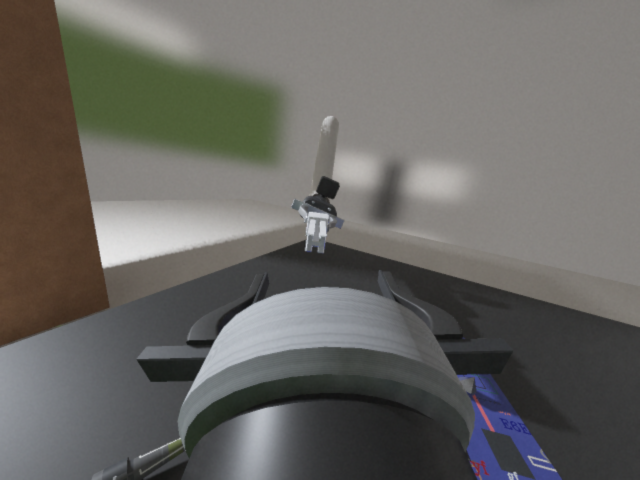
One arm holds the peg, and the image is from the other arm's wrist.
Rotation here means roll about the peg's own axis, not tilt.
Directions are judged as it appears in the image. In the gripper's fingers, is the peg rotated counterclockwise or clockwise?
counterclockwise
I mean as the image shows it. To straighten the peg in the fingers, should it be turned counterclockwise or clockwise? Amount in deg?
clockwise, 15 degrees
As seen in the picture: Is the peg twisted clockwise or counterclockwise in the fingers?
counterclockwise
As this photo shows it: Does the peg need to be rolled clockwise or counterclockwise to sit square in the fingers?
clockwise
